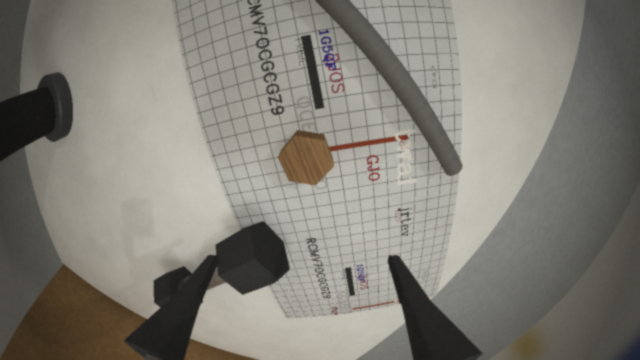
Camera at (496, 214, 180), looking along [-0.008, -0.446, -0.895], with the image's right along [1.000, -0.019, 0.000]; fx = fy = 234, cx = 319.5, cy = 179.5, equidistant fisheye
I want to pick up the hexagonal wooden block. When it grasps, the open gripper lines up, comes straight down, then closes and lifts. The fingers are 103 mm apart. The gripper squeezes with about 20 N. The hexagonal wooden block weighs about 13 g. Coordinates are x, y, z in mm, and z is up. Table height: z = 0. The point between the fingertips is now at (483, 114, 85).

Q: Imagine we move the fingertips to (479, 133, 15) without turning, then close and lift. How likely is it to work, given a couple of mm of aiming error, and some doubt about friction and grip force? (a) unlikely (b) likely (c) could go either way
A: c
